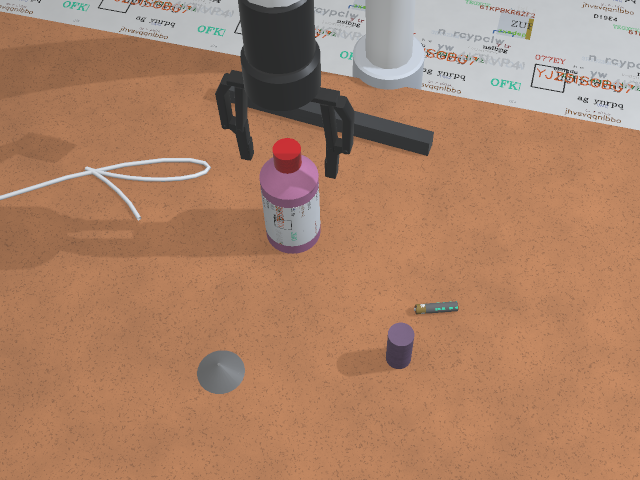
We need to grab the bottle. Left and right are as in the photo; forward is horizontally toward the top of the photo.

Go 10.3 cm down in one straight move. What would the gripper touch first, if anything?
The bottle
